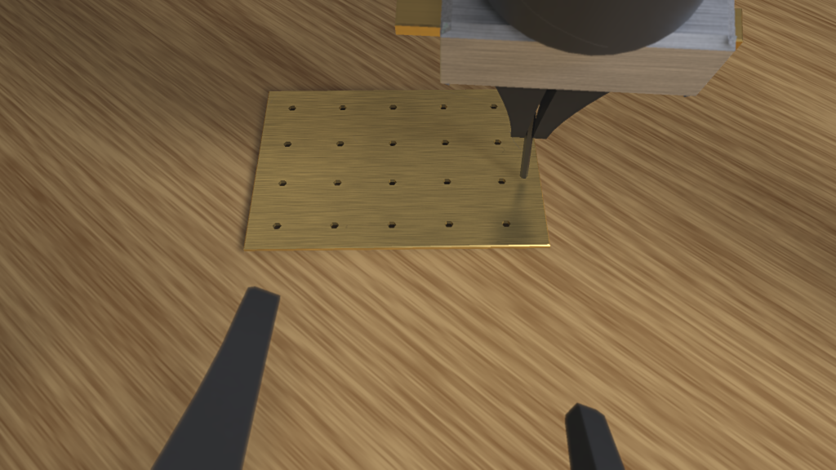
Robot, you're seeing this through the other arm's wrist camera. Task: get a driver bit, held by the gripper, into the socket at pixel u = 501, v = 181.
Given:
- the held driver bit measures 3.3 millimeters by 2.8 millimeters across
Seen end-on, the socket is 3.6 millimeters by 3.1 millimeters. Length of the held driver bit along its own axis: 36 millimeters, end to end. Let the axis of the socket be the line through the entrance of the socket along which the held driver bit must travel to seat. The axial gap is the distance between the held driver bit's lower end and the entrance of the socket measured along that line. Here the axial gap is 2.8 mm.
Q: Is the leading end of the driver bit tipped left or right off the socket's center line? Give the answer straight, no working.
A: right

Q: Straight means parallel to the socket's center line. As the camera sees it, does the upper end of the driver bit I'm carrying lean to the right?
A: No

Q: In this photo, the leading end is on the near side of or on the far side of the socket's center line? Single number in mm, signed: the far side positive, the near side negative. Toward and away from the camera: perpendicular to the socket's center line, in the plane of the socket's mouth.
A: 1.9

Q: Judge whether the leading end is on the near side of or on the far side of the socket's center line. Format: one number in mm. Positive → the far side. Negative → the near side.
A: 1.9

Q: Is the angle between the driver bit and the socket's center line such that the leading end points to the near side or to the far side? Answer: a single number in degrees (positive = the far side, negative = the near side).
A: 1

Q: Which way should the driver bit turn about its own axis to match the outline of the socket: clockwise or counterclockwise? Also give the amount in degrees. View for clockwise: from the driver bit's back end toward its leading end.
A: Can't tell exactly from this view: probably between 5° clockwise and 35° counterclockwise. A closer look or another angle would help.
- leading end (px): (523, 176)
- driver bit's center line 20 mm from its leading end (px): (528, 142)
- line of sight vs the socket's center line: 41°
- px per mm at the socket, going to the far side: 1.8
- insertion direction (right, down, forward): [0.00, 0.60, 0.80]
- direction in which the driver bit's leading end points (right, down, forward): [0.03, 0.59, 0.80]
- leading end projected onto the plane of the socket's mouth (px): (522, 180)
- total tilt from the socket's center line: 2°
